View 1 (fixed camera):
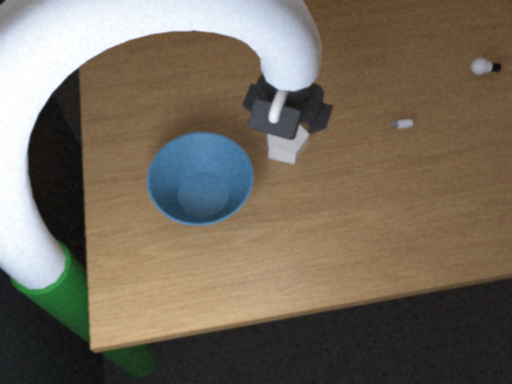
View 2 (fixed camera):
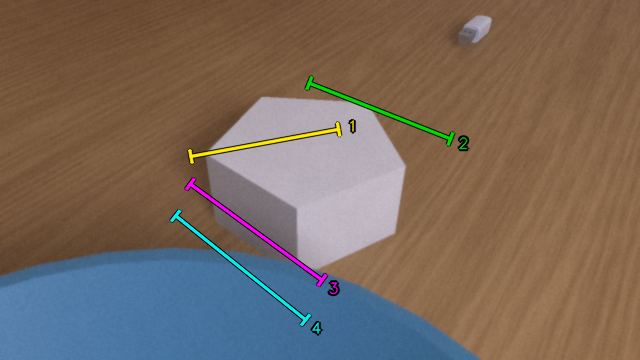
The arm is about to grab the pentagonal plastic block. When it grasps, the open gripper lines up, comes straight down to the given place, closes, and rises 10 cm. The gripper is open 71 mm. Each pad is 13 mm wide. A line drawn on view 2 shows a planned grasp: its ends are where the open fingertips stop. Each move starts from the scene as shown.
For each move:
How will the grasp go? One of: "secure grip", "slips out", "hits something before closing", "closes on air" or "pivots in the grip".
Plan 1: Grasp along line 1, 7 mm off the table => slips out
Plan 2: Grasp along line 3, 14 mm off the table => secure grip
